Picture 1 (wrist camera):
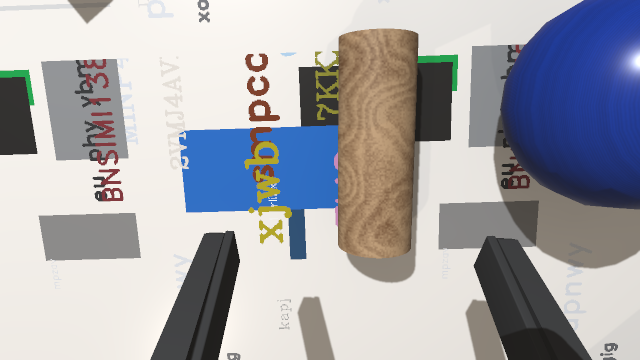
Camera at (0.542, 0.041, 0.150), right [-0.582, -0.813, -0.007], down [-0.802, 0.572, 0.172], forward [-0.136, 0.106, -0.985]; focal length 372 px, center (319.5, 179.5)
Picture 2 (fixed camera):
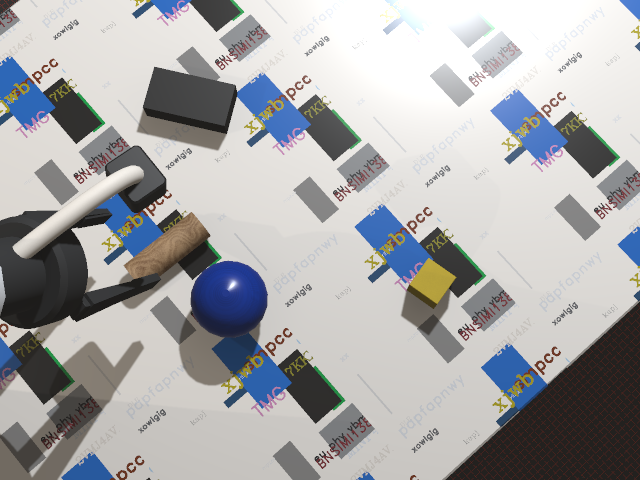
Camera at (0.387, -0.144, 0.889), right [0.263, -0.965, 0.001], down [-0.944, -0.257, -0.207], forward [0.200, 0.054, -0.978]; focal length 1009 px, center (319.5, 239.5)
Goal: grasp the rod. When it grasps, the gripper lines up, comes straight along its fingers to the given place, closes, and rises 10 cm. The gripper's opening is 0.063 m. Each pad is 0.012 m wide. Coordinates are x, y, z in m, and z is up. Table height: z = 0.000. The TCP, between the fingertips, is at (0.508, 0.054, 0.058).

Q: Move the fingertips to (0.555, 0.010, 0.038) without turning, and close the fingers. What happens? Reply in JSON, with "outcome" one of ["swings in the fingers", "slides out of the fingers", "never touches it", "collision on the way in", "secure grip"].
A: {"outcome": "never touches it"}

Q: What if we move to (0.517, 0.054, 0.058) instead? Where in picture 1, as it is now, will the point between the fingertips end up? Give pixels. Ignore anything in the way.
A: (340, 223)
